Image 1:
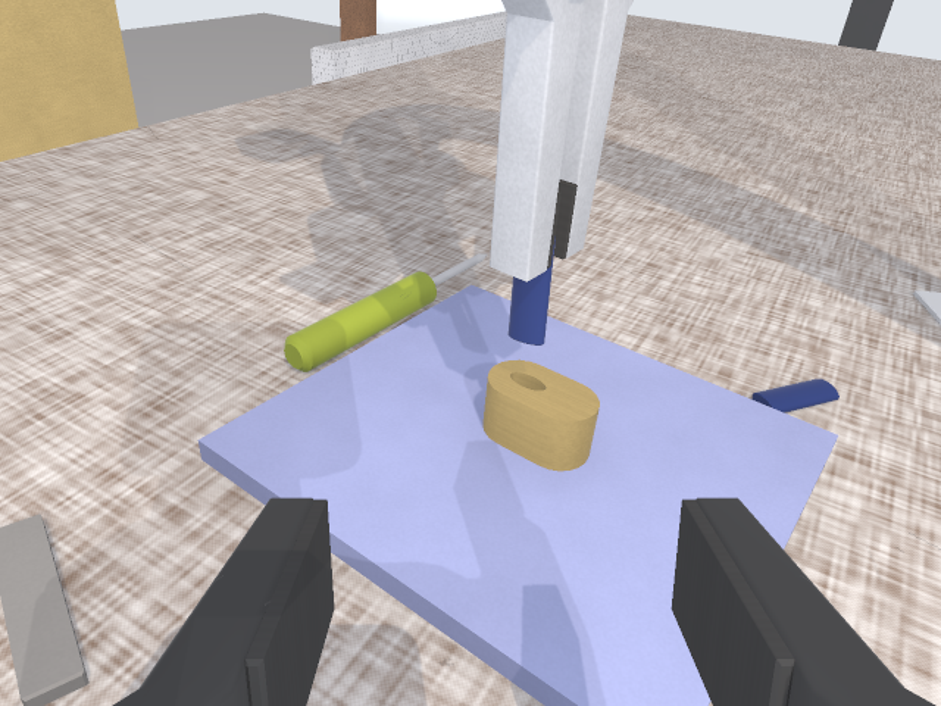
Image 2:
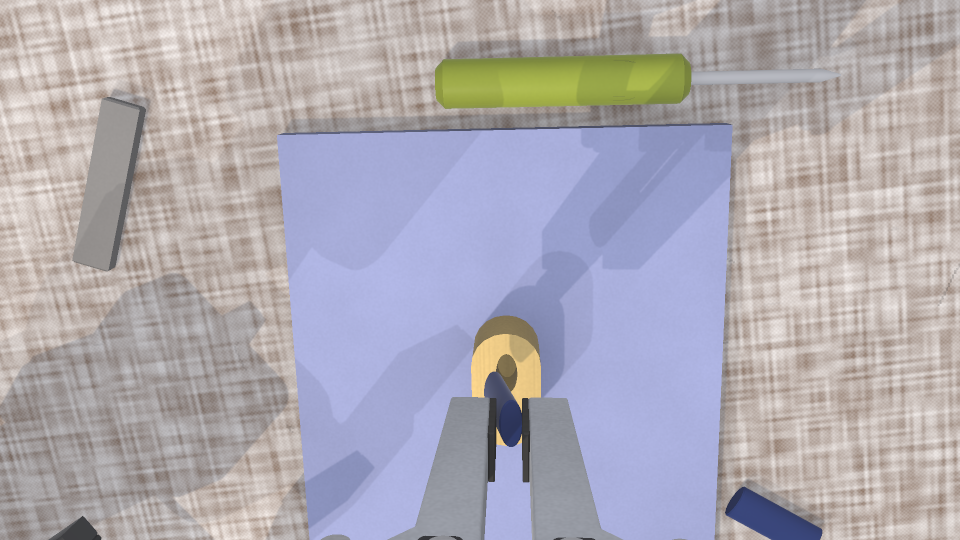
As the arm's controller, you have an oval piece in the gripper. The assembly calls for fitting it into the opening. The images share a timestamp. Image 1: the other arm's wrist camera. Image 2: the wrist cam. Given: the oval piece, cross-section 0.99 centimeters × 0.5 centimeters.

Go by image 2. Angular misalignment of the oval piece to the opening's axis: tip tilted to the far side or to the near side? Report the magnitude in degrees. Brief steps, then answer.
Tip at (494, 391)
20 mm back along its center line: (507, 415)
If it were straight, that would be at (492, 427)
The difference has a component of 11.7 px to the near side
At about 4.42 px/mm, that's 11.7 / 4.42 = 2.6 mm
Its rear end leans asin(2.6 / 20) = 7° that way, so its tip points to the far side
Answer: far side, 7 degrees

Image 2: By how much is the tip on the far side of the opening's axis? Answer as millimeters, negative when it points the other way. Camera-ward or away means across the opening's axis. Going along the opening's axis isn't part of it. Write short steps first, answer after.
Image 2: tip at (494, 391), opening at (506, 373)
Image 1: tip at (525, 340), opening at (527, 381)
Let g be the gap along the axis, d the offset away from image 2's camera, and s the offset to the right in image 2
s ≈ -2.8 mm
In image 2 it looks 4.2 mm out along the axis: 0.35 g + 0.94 d + 0.02 s = 4.2
In image 1 it looks 9.7 mm out along the axis: 0.82 g - 0.3 d + 0.49 s = 9.7
Solving: g = 13.3 mm, d = -0.4 mm
Answer: -0.4

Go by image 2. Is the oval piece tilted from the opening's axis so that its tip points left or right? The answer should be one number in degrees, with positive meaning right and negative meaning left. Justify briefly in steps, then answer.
Tip at (494, 391)
20 mm back along its center line: (507, 415)
If it were straight, that would be at (492, 427)
The difference has a component of 14.0 px right
At about 4.76 px/mm, that's 14.0 / 4.76 = 2.9 mm
Its rear end leans asin(2.9 / 20) = 8° that way, so its tip points left
Answer: -8
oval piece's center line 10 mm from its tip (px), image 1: (529, 300)
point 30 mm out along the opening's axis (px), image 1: (542, 274)
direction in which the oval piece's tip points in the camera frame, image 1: [-0.06, 0.93, 0.37]
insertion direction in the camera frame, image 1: [-0.07, 0.83, 0.55]
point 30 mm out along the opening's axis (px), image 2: (505, 423)
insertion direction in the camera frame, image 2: [0.04, -0.24, 0.97]
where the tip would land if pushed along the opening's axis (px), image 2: (495, 371)
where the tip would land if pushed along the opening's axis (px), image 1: (519, 385)
